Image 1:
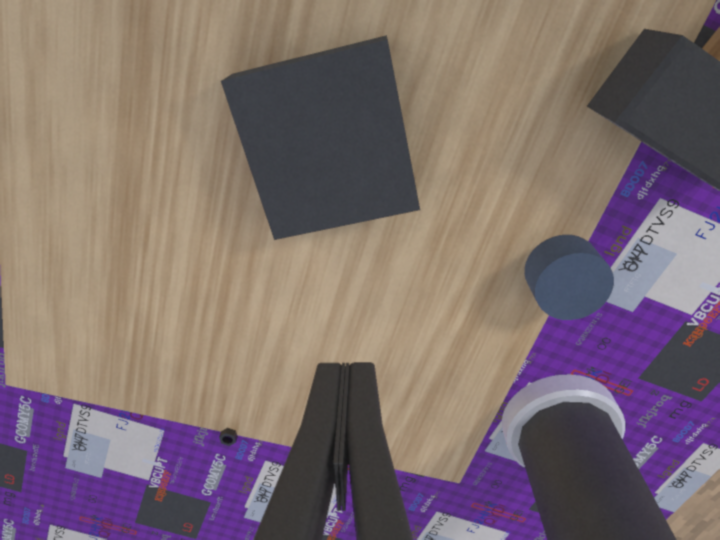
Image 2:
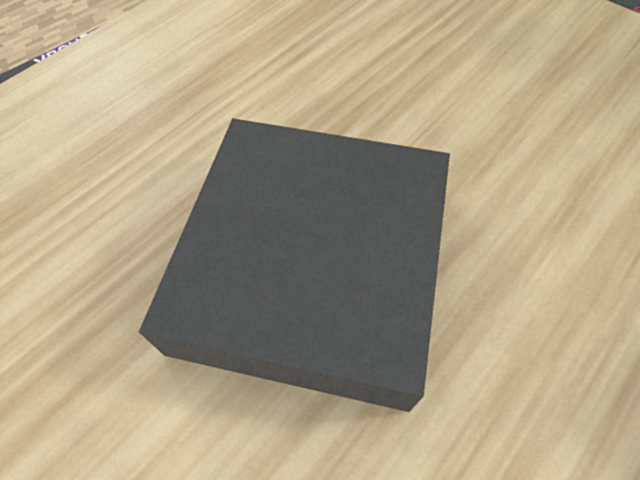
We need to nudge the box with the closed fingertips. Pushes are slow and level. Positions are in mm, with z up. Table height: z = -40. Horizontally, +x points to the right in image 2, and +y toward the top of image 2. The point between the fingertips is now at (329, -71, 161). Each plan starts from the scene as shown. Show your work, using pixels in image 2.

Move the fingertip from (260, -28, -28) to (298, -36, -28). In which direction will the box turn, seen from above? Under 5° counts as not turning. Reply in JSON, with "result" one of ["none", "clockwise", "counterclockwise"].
Center of mass: (312, 250)
Path: (161, 224) to (254, 242)
The line of the push goes through the center of mass.
That leaves almost no lever to turn it.
Answer: {"result": "none"}

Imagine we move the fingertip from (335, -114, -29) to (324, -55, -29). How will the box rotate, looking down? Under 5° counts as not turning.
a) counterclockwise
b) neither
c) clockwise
Center of mass: (312, 250)
Path: (355, 459) to (318, 287)
The line of the push goes through the center of mass.
That leaves almost no lever to turn it.
Answer: b
